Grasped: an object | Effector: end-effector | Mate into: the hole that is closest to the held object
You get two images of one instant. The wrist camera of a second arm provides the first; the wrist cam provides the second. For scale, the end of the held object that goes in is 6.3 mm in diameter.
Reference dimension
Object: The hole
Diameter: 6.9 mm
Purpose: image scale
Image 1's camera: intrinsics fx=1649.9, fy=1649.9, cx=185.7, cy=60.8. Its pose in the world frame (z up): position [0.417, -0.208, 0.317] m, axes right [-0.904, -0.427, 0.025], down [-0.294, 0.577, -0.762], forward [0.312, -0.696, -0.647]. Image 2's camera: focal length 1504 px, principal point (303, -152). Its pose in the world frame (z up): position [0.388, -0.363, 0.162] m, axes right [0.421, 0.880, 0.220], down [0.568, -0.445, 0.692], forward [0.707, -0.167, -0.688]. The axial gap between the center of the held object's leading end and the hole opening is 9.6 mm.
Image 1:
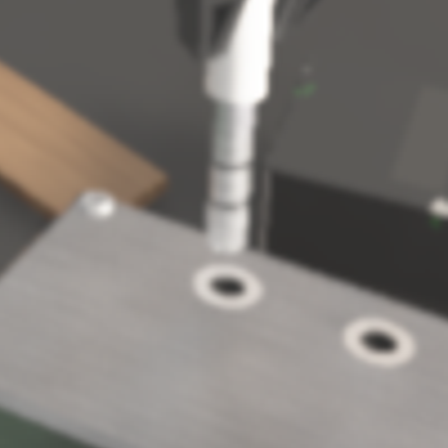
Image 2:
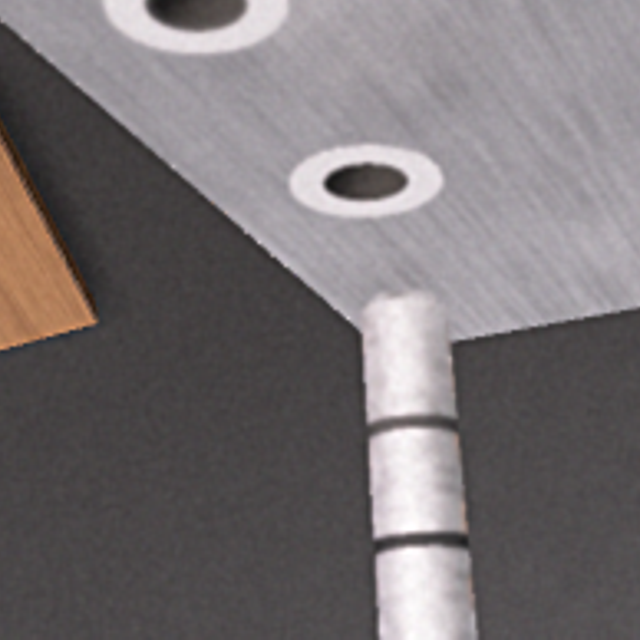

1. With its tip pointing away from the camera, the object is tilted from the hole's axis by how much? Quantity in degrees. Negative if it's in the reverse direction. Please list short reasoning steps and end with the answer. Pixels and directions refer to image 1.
Tip at (225, 245)
30 mm back along its center line: (235, 89)
If it were straight, that would be at (249, 95)
The difference has a component of 4.0 px further from the camera
At about 2.95 px/mm, that's 4.0 / 2.95 = 1.4 mm
Its back end leans asin(1.4 / 30) = 3° that way, so its tip points nearer to the camera
Final answer: -3

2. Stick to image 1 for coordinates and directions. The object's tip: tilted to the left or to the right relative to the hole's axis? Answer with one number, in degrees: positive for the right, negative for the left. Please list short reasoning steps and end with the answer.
Tip at (225, 245)
30 mm back along its center line: (235, 89)
If it were straight, that would be at (249, 95)
The difference has a component of 15.4 px to the left
At about 6.1 px/mm, that's 15.4 / 6.1 = 2.5 mm
Its back end leans asin(2.5 / 30) = 5° that way, so its tip points to the right
Final answer: 5

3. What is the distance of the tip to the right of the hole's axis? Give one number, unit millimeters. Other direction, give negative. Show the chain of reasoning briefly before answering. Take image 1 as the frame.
Tip at (225, 245), hole at (227, 286)
Gap along the axis ≈ 9.6 mm
Pushed straight in, it lands at (218, 291)
Its miss has a component of 8.6 px to the left
Scale that way ≈ 5.71 px/mm
Offset = 8.6 / 5.71 = 1.5 mm
Final answer: -1.5

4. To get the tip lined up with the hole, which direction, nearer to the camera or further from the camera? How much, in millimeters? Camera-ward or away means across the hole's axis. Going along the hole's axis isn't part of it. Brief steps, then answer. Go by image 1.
Image 1: tip at (225, 245), hole at (227, 286)
Image 2: tip at (403, 298), hole at (365, 182)
Let g be the gap along the axis, d the offset away from image 1's camera, and s the offset to the right in image 1
s ≈ -1.5 mm
In image 1 it looks 6.7 mm out along the axis: 0.81 g + 0.58 d = 6.7
In image 2 it looks 2.4 mm across the axis (right is positive): -0.77 d - 0.64 s = 2.4
Solving: g = 9.6 mm, d = -1.9 mm
Final answer: 1.9 mm further
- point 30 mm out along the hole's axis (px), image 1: (251, 141)
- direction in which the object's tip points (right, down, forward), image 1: [-0.04, 0.90, 0.43]
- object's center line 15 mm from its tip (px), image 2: (419, 515)
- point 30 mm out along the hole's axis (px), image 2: (384, 597)
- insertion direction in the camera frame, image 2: [-0.01, -0.78, 0.63]
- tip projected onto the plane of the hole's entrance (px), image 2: (396, 180)
